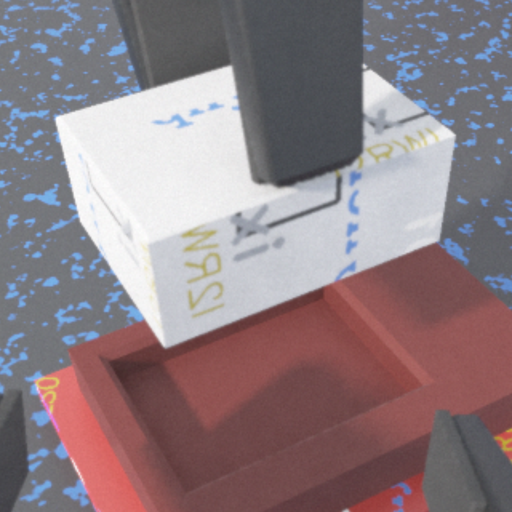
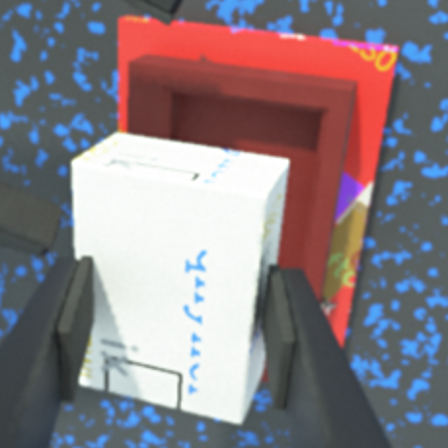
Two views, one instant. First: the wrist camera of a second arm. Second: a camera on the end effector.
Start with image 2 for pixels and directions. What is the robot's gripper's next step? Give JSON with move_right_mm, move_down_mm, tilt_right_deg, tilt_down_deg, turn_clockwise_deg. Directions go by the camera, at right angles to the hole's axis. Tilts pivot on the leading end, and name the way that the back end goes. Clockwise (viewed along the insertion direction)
{"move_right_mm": 0.1, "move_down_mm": -0.1, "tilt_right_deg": 0, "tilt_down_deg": 0, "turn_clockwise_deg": 0}
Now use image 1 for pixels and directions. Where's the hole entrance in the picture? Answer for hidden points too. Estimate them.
(262, 368)
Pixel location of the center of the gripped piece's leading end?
(256, 233)
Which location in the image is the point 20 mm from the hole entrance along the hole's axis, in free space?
(259, 300)
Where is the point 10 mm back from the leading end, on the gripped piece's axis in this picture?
(253, 188)
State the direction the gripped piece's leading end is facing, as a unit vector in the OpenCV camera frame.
[0.03, 0.65, 0.76]
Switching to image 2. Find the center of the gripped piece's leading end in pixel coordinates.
(194, 257)
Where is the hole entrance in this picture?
(234, 203)
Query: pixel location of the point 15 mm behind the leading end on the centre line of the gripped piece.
(173, 285)
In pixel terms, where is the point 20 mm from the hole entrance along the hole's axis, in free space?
(215, 230)
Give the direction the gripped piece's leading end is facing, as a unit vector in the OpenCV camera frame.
[0.29, -0.43, 0.85]
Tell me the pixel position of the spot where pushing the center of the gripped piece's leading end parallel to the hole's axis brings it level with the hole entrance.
(234, 203)
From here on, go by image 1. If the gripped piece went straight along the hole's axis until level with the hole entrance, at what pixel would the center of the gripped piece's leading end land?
(263, 368)
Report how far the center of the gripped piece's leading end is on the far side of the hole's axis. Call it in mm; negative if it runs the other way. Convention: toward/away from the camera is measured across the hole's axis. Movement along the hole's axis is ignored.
0.0
